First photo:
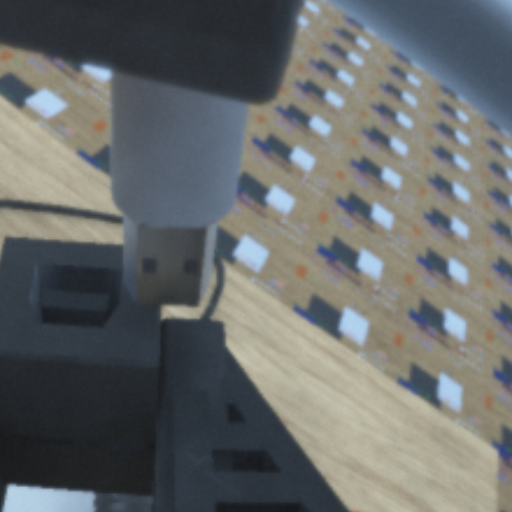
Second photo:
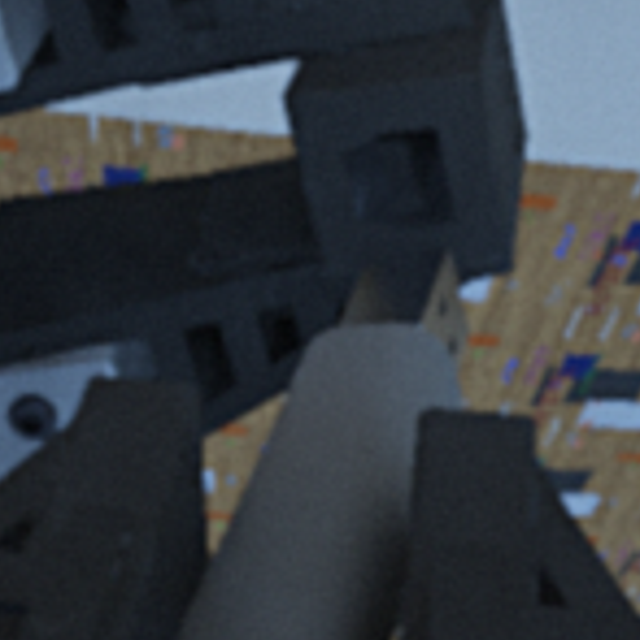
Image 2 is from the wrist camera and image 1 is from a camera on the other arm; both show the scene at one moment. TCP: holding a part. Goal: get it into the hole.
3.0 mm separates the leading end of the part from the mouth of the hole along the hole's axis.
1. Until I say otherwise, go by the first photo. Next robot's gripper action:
Tilt the part's rear end 4.8° further from the camera, pivoting on its tip. Roll it 2.2° clockwise, as seen from its rear end. Shift the part 9 mm to the left. Then guide it straight in.
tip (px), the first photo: [166, 277]
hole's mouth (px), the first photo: [74, 294]
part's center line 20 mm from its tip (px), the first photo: [178, 104]
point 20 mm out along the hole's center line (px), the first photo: [68, 119]
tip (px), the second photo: [416, 292]
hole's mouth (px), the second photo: [398, 181]
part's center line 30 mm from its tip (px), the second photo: [325, 537]
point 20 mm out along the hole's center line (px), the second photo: [361, 315]
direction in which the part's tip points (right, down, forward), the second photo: [0.12, -0.40, 0.91]
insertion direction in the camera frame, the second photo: [0.03, -0.40, 0.92]
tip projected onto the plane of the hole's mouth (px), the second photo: [420, 273]
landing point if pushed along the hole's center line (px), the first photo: [165, 299]
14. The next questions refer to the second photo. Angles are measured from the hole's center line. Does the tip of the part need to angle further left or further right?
Further left
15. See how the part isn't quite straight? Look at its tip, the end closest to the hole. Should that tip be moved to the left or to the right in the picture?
Left
